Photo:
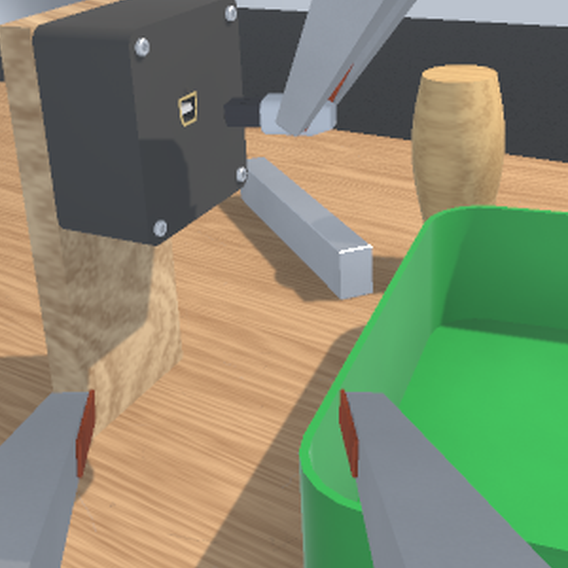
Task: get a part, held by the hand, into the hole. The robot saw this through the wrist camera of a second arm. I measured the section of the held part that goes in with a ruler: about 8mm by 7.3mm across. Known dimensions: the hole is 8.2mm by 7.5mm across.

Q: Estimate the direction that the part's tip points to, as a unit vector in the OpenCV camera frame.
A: [-0.93, -0.06, 0.35]
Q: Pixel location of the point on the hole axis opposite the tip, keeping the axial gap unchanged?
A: (227, 113)
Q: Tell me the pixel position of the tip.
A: (228, 112)
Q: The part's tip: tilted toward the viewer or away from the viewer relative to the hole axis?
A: Toward
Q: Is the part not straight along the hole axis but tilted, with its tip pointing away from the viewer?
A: No
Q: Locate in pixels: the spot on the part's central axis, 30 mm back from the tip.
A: (322, 115)
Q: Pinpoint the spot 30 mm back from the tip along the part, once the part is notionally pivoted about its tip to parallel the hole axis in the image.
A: (316, 120)
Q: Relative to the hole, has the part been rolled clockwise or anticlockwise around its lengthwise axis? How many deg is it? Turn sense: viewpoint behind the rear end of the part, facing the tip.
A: Can't tell exactly from this view: probably between 4° clockwise and 29° anticlockwise. A closer look or another angle would help.
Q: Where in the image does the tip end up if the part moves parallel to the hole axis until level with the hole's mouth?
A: (190, 108)
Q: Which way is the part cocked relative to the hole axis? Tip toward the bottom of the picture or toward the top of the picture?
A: Down
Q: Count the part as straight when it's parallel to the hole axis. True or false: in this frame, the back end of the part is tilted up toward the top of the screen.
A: True
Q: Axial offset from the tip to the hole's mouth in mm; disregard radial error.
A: 14.2 mm
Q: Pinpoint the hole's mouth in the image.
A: (188, 109)
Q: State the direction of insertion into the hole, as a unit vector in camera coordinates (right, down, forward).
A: [-0.86, -0.12, 0.50]
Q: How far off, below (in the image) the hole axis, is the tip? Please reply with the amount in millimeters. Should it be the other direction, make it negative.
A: -0.4
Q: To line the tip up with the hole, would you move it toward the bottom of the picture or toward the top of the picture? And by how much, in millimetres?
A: Down, 0.4 mm
